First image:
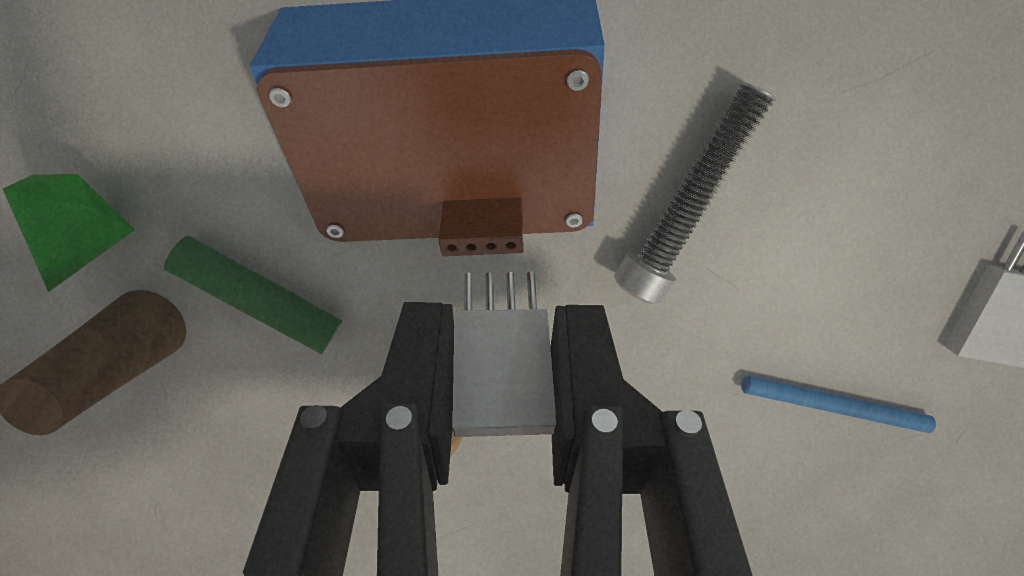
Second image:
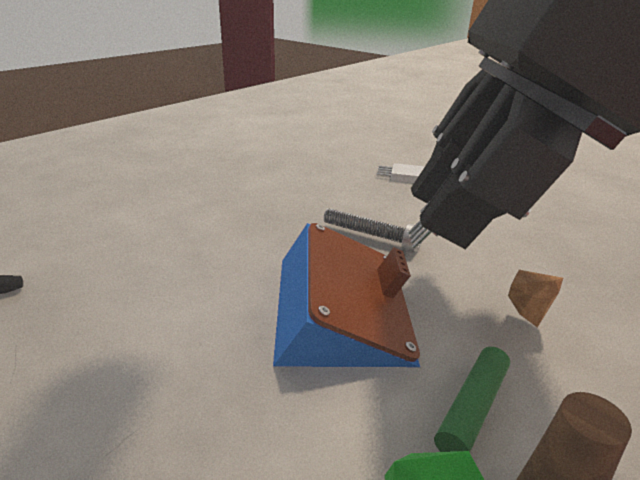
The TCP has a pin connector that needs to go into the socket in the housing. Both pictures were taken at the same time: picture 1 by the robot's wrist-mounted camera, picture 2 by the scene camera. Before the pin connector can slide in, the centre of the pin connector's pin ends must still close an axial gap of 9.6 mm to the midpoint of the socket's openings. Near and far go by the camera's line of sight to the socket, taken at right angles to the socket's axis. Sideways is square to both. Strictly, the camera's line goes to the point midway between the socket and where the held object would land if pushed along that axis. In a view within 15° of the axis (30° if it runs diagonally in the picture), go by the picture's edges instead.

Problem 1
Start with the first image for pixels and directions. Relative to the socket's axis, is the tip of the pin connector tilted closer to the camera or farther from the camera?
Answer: closer
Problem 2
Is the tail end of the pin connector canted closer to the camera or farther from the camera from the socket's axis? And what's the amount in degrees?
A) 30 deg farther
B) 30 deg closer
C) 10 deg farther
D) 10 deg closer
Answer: C
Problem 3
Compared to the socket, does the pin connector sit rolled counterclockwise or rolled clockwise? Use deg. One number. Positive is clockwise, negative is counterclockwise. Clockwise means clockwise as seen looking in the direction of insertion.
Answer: 5
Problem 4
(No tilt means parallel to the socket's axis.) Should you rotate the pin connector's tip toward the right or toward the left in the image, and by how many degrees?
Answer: Toward the right, 3°
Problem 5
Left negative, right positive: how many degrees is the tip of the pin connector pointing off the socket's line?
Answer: -3°
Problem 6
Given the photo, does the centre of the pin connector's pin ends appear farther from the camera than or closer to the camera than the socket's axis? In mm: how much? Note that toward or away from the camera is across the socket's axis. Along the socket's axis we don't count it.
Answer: closer, 1 mm
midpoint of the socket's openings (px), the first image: x=481, y=247
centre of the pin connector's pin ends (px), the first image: x=499, y=274
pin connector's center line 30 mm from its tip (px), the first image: x=503, y=391
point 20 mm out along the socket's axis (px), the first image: x=477, y=308
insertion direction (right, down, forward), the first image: [0.00, -0.76, 0.65]
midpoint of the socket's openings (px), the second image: x=402, y=260
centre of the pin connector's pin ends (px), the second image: x=411, y=240
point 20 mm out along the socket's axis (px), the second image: x=426, y=228
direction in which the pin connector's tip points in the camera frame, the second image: [-0.63, 0.69, 0.36]
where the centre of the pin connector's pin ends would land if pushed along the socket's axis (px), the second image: x=400, y=254
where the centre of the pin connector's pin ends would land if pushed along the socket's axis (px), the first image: x=500, y=246
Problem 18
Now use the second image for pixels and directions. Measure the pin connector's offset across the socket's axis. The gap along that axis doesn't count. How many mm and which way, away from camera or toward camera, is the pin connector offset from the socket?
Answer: 4 mm away from the camera.
